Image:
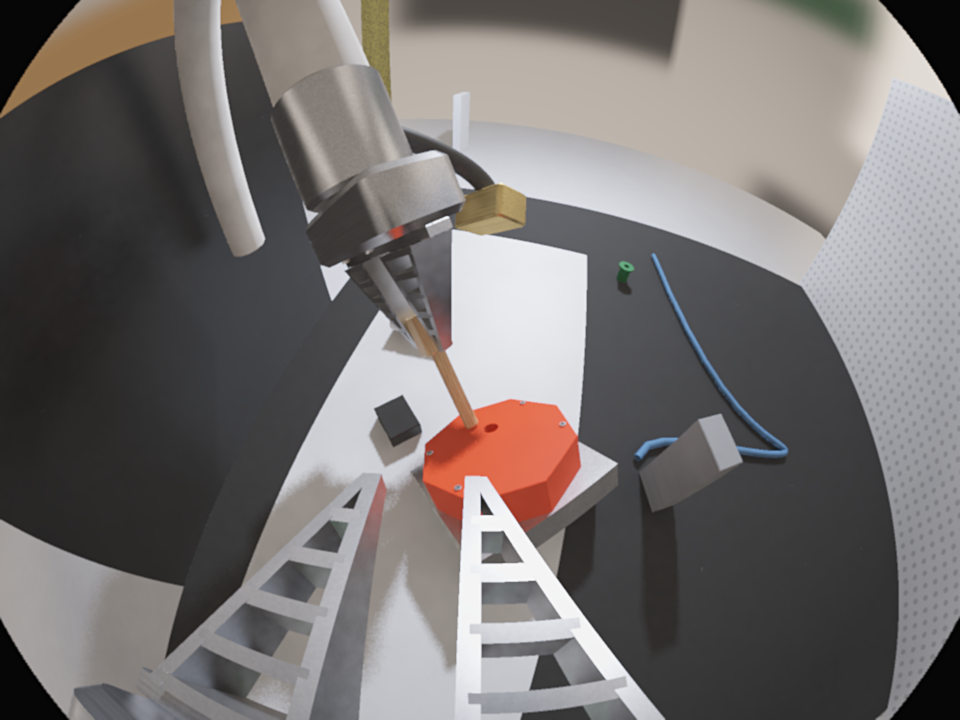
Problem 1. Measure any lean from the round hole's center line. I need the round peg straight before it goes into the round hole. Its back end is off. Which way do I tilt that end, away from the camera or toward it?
Toward the camera.
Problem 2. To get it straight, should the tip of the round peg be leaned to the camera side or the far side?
Lean it 9° to the far side.
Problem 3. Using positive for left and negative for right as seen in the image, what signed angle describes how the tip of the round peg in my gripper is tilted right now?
-7°
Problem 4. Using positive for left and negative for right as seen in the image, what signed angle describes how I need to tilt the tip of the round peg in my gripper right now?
7°
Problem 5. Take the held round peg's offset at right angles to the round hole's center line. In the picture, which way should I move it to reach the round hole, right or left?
right
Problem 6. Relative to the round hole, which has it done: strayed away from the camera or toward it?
away
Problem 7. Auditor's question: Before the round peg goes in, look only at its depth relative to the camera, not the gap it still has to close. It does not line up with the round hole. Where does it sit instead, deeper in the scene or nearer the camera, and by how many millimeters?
Deeper in the scene, 8.2 mm
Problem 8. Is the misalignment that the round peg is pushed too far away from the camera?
Yes
